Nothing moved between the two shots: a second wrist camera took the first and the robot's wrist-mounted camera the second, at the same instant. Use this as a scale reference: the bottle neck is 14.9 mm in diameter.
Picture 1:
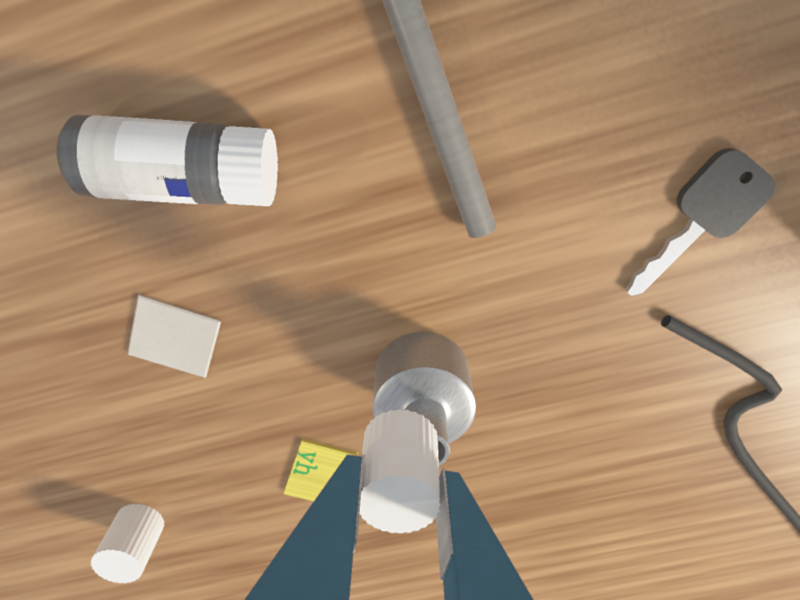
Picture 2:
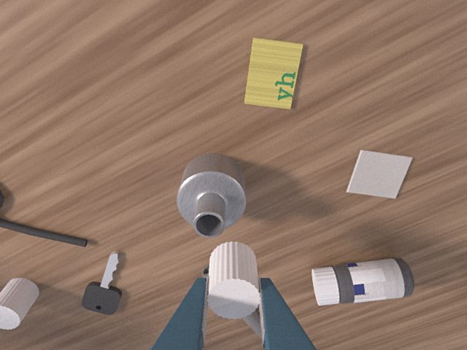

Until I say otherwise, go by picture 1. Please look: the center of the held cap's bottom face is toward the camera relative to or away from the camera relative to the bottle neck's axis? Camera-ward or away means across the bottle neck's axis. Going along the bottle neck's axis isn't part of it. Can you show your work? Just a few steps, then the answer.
Picture 1: leading end at (400, 437), bottle neck at (426, 452)
Picture 2: leading end at (232, 260), bottle neck at (209, 225)
Let g be the gap along the axis, d the offset away from picture 1's camera, and s the offset to the right in picture 1
s ≈ -7.7 mm
In picture 1 it looks -4.4 mm out along the axis: 0.68 g + 0.73 d + 0.02 s = -4.4
In picture 2 it looks 14.7 mm out along the axis: 0.58 g - 0.76 d + 0.29 s = 14.7
Solving: g = 9.7 mm, d = -14.9 mm
Answer: Toward
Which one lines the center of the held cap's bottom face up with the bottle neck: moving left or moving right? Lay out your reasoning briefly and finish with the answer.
Leading end at (400, 437), bottle neck at (426, 452)
Gap along the axis ≈ 9.7 mm
Pushed straight on, it lands at (400, 415)
Its miss has a component of 24.7 px left
Scale that way ≈ 3.22 px/mm
Offset = 24.7 / 3.22 = 7.7 mm
Answer: Right
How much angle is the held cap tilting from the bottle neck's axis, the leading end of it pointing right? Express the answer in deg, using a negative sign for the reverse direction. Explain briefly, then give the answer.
Leading end at (400, 437)
20 mm back along its center line: (398, 492)
If it were straight, that would be at (400, 490)
The difference has a component of 1.6 px left
At about 3.89 px/mm, that's 1.6 / 3.89 = 0.4 mm
Its tail end leans asin(0.4 / 20) = 1° that way, so its leading end points right
Answer: 1
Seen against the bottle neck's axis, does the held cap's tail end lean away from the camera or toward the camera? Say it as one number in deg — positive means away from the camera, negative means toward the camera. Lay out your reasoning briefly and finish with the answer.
If it were straight, the held cap would be seen about 42° from end-on
It's seen about 44° from end-on
Its tail end leans 44 - 42 = 2° away from the camera, so its leading end points toward the camera
Answer: 2
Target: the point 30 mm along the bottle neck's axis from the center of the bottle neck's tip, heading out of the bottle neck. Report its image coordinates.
(430, 531)
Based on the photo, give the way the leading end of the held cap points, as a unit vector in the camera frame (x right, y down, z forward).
[0.02, -0.49, 0.87]
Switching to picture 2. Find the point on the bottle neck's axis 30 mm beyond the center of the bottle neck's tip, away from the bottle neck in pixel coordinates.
(204, 270)
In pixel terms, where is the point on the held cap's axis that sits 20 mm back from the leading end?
(233, 292)
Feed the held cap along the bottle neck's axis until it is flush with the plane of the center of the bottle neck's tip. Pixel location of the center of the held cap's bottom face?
(232, 247)
